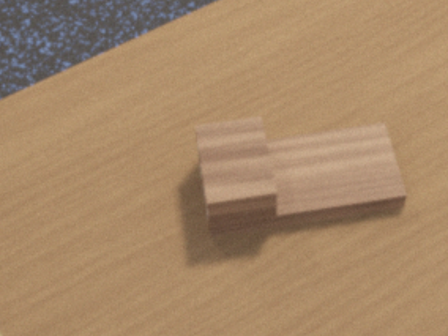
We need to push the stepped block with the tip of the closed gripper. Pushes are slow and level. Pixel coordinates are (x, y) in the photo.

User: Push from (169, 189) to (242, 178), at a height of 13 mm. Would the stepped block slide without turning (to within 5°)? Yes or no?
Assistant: Yes
